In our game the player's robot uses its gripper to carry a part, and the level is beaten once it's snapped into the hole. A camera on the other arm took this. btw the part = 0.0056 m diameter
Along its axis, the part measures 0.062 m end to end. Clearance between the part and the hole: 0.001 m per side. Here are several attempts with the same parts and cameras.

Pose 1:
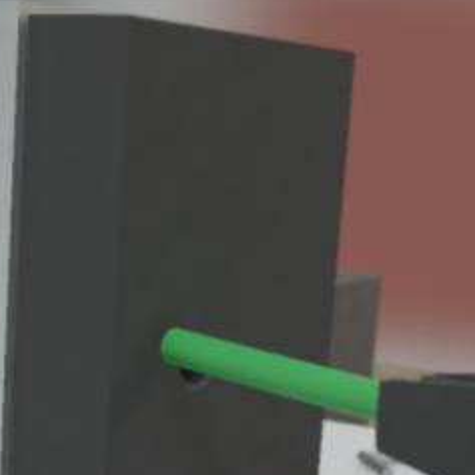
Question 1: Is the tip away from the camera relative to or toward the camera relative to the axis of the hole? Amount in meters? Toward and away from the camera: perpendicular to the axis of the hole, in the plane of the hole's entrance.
Toward, 0.009 m

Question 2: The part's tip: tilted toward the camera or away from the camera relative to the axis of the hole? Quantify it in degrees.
Toward, 4°
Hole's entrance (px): [198, 363]
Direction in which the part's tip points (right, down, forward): [-0.79, -0.22, 0.57]

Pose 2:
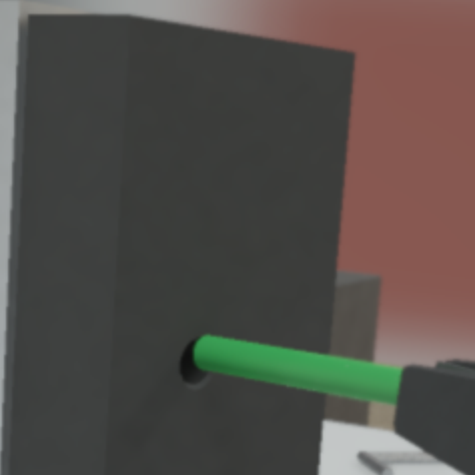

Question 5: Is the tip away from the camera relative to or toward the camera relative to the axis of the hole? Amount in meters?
0.000 m

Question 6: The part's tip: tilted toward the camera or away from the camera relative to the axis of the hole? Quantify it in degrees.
Away, 1°
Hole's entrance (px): [198, 363]
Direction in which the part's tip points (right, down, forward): [-0.76, -0.15, 0.64]

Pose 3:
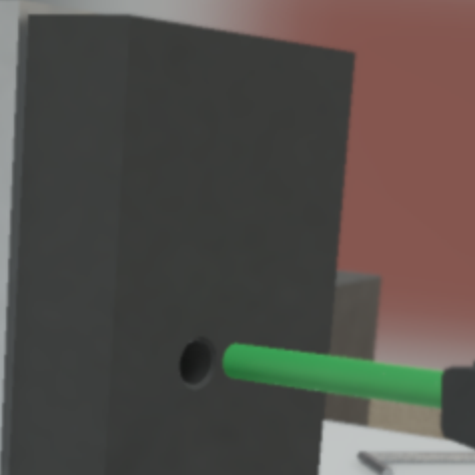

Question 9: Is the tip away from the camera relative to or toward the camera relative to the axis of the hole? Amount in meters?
Away, 0.001 m

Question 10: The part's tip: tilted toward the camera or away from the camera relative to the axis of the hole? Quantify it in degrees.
Toward, 1°
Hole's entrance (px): [198, 363]
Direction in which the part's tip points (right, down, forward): [-0.78, -0.12, 0.61]

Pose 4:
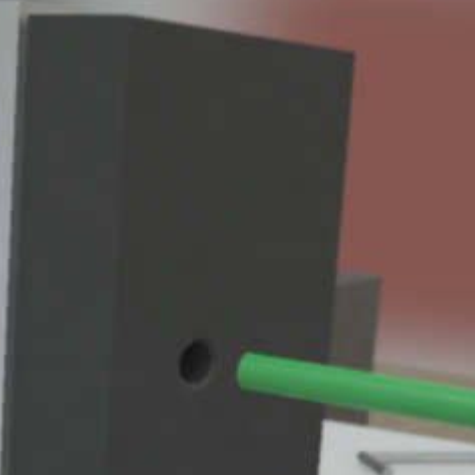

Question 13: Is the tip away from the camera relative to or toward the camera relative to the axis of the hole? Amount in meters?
Toward, 0.001 m

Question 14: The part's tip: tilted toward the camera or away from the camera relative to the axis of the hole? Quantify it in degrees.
Toward, 14°
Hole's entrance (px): [198, 363]
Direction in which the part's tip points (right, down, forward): [-0.90, -0.16, 0.42]

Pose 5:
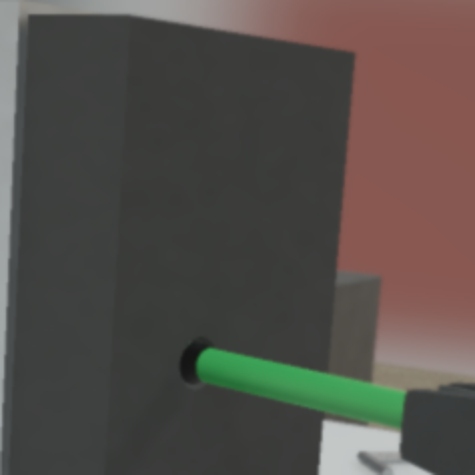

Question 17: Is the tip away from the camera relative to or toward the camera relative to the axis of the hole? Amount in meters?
0.000 m

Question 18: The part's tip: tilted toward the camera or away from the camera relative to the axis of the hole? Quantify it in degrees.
0°
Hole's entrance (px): [198, 363]
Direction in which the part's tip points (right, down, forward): [-0.76, -0.18, 0.62]

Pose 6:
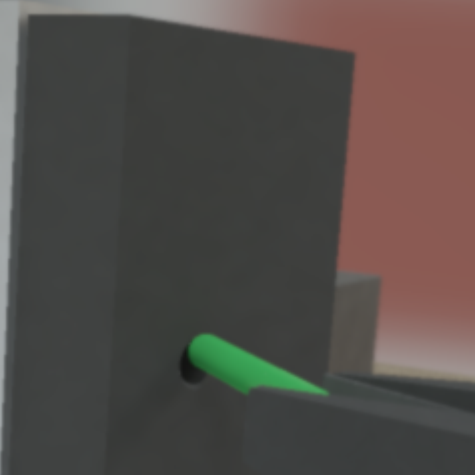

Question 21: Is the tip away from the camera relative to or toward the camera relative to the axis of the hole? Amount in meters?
Toward, 0.001 m

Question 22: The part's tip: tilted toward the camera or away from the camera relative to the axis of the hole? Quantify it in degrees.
Away, 26°
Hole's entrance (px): [198, 363]
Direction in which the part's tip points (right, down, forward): [-0.39, -0.20, 0.90]

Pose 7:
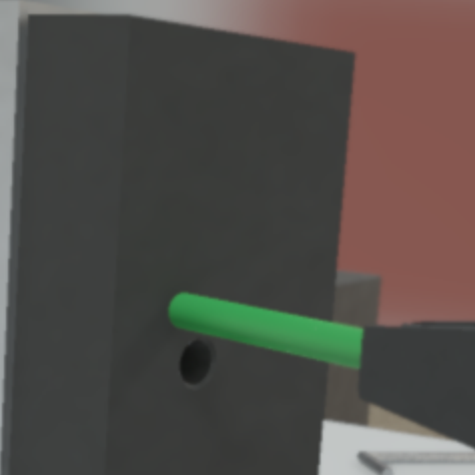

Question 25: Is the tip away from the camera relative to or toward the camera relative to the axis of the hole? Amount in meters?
Toward, 0.007 m

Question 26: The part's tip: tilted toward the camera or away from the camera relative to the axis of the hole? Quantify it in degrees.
Away, 3°
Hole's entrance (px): [198, 363]
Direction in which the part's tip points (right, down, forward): [-0.72, -0.18, 0.67]

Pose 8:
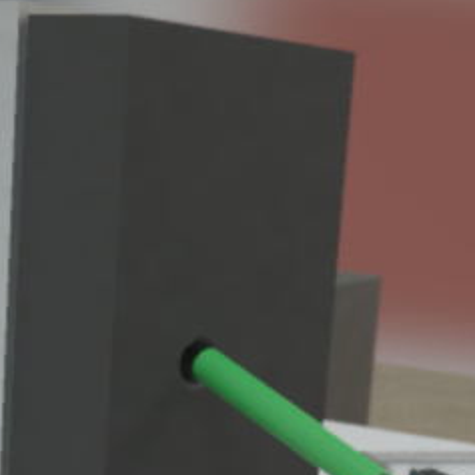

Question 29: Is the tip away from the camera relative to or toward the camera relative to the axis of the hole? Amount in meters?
0.000 m

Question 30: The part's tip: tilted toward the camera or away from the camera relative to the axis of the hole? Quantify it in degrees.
Away, 1°
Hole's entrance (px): [198, 363]
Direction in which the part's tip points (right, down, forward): [-0.65, -0.46, 0.61]
